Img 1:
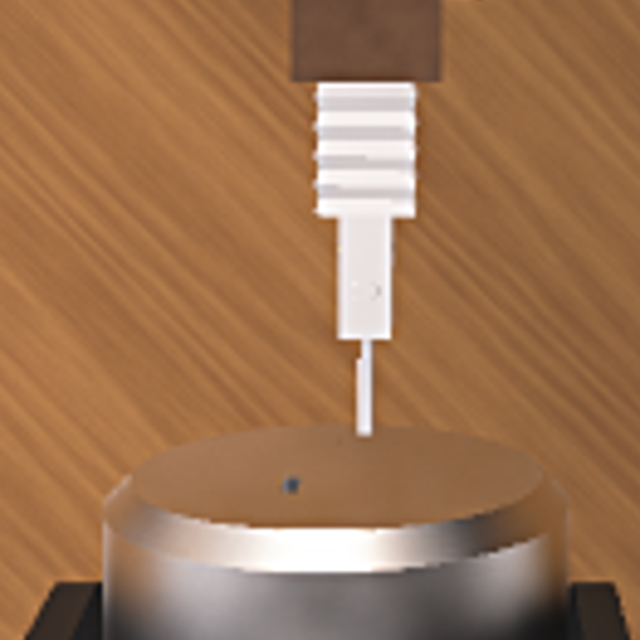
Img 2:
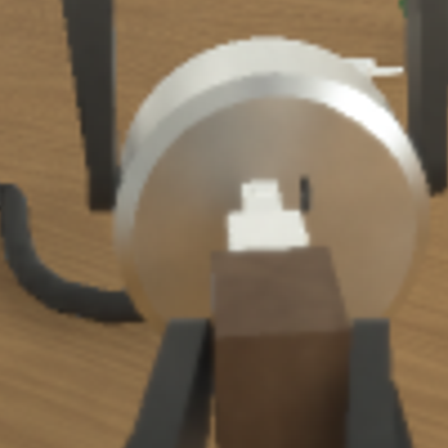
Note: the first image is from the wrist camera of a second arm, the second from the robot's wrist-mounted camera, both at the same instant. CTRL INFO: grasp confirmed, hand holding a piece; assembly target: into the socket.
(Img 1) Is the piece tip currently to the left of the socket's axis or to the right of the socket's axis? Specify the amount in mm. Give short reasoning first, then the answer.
Leading end at (367,428), socket at (290,485)
Gap along the axis ≈ 5.1 mm
Pushed straight in, it lands at (367,485)
Its miss has a component of 76.4 px to the right
Scale that way ≈ 11.47 px/mm
Offset = 76.4 / 11.47 = 6.7 mm
Answer: Right, 6.7 mm
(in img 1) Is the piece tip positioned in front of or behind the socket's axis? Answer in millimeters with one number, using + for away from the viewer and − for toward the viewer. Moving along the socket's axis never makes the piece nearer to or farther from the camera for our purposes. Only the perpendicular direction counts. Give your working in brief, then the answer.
Img 1: leading end at (367,428), socket at (290,485)
Img 2: leading end at (255,210), socket at (304,195)
Let g be the gap along the axis, d the offset away from img 1's camera, and s the offset to the right in img 1
s ≈ 6.7 mm
In img 1 it looks 4.7 mm out along the axis: 0.96 g + 0.26 d - 0.01 s = 4.7
In img 2 it looks 0.0 mm out along the axis: 0.34 g + 0.92 d - 0.17 s = 0.0
Solving: g = 5.1 mm, d = -0.7 mm
Answer: -0.7
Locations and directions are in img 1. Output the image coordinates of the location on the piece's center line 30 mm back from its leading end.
(369,86)
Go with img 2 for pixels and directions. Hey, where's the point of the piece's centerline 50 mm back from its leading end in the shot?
(283,396)
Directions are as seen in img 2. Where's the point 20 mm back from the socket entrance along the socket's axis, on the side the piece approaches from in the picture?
(320,252)
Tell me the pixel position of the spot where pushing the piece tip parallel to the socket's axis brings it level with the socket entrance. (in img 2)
(253,197)
